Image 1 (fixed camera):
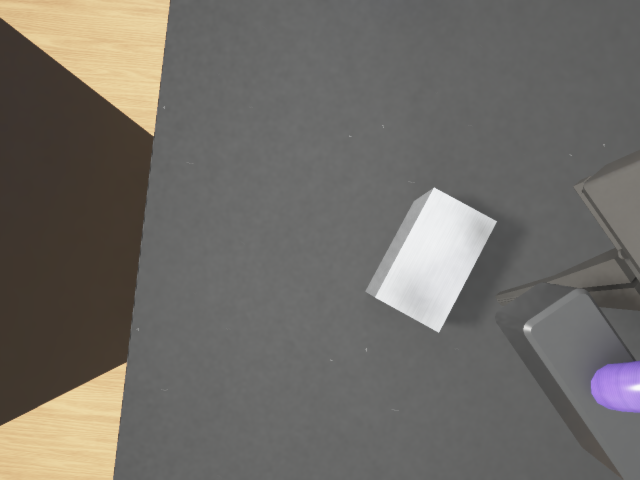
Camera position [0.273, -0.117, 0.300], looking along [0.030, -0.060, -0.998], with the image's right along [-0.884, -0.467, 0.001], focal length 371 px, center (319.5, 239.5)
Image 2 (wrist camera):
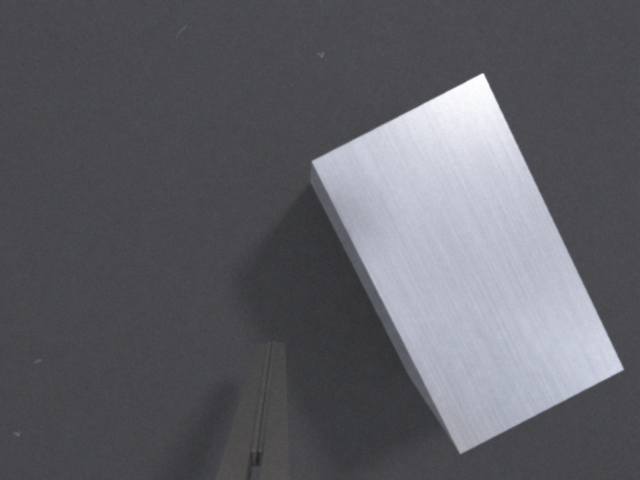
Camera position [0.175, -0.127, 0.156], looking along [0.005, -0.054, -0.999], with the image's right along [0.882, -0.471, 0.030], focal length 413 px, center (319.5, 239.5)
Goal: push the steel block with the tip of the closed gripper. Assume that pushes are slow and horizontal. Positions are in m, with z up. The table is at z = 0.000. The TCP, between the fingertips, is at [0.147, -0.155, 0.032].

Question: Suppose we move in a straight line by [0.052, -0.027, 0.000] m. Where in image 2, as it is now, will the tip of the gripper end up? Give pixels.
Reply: [463, 345]

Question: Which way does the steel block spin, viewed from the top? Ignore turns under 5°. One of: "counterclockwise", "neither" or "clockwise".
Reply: counterclockwise

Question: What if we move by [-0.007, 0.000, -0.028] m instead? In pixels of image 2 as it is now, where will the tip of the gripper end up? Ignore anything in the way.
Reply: [260, 334]

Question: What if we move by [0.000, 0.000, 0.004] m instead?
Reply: [270, 352]

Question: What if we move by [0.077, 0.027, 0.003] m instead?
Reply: [456, 147]

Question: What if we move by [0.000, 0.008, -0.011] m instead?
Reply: [263, 317]

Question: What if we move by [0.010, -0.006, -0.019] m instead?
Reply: [310, 333]
